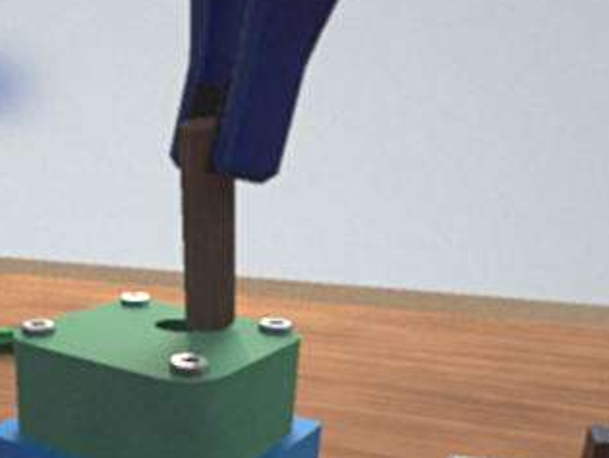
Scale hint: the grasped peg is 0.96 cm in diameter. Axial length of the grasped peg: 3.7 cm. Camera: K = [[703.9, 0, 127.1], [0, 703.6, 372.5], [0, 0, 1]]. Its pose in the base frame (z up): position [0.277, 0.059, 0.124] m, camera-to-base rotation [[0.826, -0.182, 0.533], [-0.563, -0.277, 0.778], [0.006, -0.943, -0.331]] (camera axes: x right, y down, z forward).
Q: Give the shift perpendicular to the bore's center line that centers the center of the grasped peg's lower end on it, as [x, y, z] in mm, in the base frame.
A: [-4.1, 4.0, 0.0]
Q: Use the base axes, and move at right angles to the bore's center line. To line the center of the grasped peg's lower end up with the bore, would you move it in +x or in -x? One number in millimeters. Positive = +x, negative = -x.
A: -4
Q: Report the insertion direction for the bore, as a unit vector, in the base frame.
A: [0.00, 0.00, -1.00]
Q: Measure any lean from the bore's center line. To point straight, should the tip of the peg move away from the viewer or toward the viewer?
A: toward
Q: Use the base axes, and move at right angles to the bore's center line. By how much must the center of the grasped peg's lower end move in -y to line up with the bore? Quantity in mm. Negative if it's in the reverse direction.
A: -4
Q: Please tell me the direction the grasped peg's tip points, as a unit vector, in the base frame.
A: [0.17, 0.10, -0.98]
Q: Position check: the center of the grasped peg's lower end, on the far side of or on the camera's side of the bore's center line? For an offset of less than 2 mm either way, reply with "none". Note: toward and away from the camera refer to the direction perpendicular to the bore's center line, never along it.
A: none
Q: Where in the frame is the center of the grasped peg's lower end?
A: (210, 321)
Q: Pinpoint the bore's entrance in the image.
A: (180, 325)
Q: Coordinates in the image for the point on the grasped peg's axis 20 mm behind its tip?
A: (208, 220)
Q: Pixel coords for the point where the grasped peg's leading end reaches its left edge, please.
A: (187, 322)
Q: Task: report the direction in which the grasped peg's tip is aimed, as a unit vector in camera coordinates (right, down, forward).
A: [0.07, 0.87, 0.49]
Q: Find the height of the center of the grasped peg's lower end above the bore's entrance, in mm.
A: 1
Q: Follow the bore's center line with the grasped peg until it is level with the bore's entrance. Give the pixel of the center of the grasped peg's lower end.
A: (210, 326)
